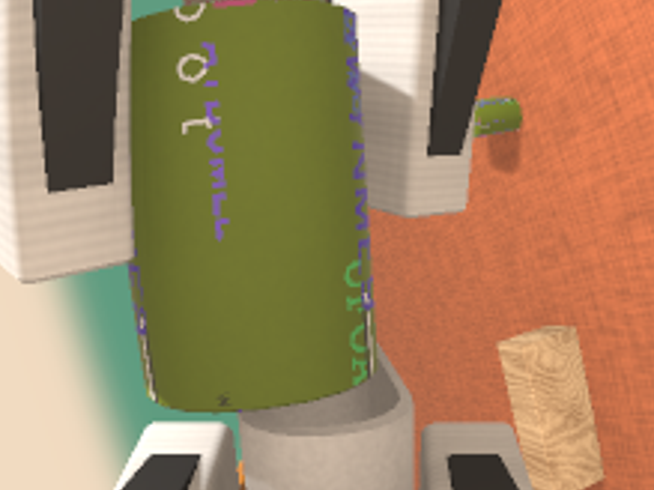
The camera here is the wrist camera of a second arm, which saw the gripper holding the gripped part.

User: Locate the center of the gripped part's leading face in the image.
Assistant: (261, 354)
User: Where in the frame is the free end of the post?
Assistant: (315, 372)
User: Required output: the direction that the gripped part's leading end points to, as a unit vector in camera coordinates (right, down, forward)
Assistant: [0.06, 0.94, 0.33]
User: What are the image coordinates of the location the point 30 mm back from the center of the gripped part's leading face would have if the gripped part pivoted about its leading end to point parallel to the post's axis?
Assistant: (247, 81)
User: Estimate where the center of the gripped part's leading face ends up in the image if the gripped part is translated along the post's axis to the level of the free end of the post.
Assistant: (262, 368)
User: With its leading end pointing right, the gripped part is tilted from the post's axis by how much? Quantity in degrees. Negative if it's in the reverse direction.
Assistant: +2
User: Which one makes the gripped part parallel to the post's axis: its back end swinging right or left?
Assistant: Right
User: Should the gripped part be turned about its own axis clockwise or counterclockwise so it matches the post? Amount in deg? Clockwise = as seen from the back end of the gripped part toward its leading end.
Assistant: Counterclockwise, 1 deg
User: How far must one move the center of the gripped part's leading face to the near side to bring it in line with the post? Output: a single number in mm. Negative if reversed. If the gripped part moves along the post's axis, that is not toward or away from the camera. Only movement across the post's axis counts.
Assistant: +3
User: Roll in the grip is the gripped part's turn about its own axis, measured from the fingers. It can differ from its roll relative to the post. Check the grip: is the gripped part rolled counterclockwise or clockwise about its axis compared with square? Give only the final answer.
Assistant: Clockwise
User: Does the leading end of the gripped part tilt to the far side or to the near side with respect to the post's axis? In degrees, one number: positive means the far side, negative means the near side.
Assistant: -4
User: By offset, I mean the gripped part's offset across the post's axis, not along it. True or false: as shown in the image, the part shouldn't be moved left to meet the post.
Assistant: True
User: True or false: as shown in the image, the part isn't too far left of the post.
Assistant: False
